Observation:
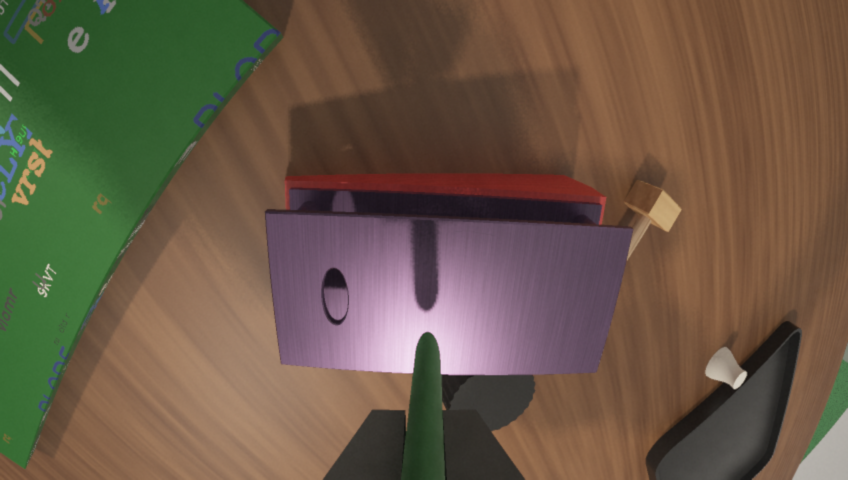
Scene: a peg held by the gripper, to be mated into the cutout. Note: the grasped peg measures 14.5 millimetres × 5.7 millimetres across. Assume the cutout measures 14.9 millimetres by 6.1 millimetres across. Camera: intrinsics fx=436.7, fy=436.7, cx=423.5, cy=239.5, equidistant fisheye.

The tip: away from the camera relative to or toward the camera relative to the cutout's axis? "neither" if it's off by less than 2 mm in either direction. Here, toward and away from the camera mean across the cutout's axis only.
away

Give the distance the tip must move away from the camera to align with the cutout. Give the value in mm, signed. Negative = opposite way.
-4.7

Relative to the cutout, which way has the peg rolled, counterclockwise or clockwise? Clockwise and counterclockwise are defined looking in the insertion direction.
counterclockwise

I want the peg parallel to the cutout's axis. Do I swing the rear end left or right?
right

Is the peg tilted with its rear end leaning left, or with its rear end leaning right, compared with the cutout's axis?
left

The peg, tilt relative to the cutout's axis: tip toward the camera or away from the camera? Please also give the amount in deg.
away, 12°

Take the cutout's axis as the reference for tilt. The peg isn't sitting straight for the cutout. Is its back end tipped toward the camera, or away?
Toward
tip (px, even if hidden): (427, 362)
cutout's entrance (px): (334, 297)
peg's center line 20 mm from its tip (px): (425, 408)
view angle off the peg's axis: 24°
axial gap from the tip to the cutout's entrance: 13.4 mm
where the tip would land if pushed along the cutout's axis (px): (426, 329)
